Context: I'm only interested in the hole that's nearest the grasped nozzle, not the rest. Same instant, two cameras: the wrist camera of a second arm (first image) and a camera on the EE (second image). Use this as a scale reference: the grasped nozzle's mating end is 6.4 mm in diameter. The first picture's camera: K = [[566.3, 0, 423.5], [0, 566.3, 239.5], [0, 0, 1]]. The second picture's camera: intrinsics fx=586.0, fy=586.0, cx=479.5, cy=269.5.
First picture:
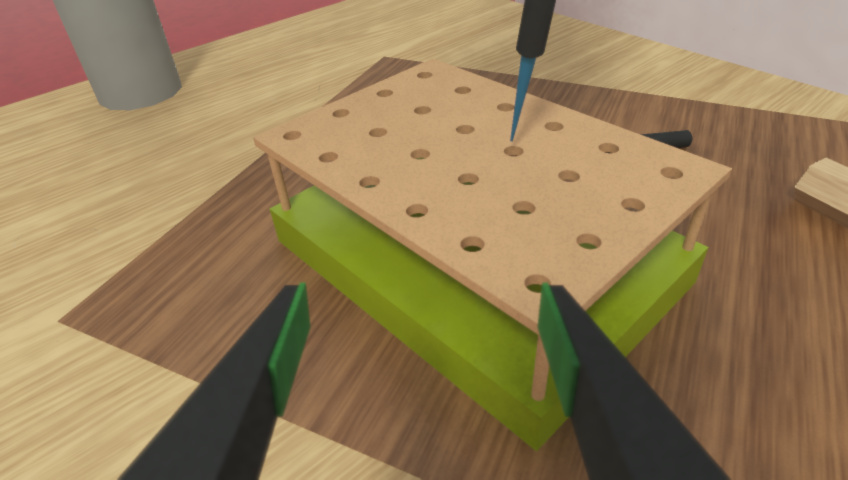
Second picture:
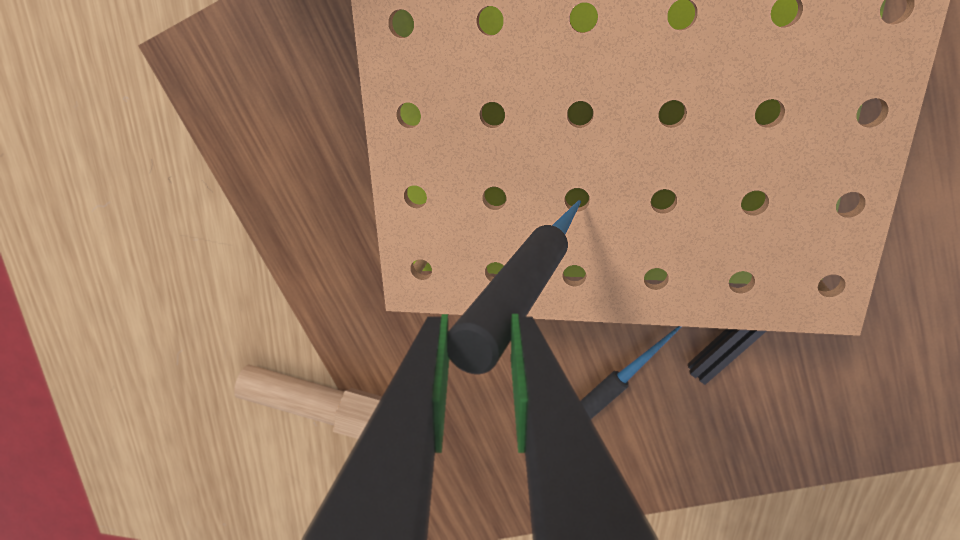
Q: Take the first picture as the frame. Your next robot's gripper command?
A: Tilt the grasped nozzle's tail end 7° left and 8° to the far side, pivoting on its tip. Shift the grasped nozzle 1.3 mm right. Then guide it straight in.
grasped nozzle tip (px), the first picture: (511, 140)
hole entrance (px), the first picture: (513, 151)
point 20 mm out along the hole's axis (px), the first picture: (515, 112)
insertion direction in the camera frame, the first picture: [0.05, 0.76, 0.65]
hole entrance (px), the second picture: (577, 199)
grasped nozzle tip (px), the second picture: (579, 201)
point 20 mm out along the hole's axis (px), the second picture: (576, 217)
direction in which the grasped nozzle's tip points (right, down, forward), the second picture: [0.34, -0.36, 0.87]
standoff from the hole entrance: 5.7 mm
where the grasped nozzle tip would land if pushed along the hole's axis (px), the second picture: (579, 197)
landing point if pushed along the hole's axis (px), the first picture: (510, 151)
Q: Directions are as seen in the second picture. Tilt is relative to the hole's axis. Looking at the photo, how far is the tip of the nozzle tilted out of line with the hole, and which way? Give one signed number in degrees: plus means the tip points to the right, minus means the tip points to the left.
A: 10°
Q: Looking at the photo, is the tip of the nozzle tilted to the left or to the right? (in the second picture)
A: To the right.
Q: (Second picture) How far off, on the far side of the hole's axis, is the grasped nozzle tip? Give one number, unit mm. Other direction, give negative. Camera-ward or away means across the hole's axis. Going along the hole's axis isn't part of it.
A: -1.0
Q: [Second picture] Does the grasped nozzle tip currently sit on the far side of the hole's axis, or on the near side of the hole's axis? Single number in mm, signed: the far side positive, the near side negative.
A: -1.0
